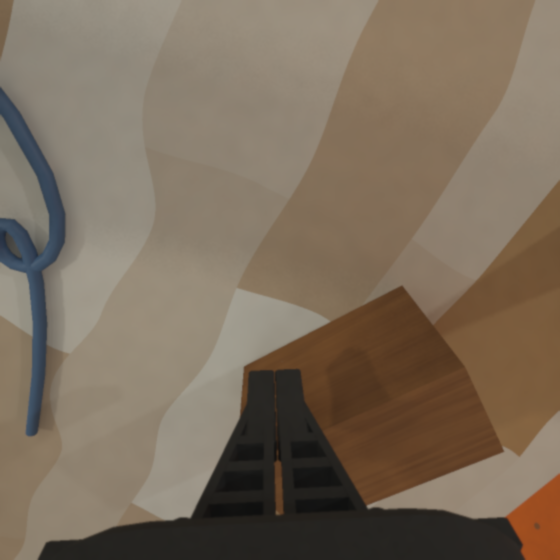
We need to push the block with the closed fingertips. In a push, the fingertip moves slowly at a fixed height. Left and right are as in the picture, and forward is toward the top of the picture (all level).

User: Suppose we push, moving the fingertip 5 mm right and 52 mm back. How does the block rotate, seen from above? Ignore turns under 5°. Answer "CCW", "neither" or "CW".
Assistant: CCW

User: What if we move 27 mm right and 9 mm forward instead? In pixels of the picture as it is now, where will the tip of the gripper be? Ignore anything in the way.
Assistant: [352, 356]

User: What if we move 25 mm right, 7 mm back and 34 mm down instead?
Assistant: [328, 337]

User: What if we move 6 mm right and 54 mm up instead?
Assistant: [309, 546]
